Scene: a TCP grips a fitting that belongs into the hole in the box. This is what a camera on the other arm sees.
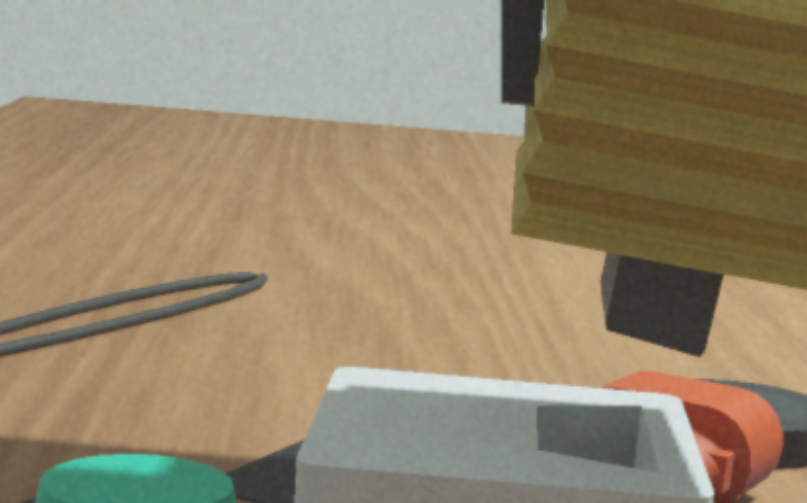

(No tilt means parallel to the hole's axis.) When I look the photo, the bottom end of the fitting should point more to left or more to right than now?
right
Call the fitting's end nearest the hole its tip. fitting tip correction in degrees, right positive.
6
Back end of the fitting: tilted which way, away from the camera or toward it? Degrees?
Toward the camera, 4°
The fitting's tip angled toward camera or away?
away
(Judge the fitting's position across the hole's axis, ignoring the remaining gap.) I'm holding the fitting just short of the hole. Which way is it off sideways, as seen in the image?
Right.
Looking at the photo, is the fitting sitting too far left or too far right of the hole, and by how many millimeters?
Too far right, 5.8 mm
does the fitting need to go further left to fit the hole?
yes
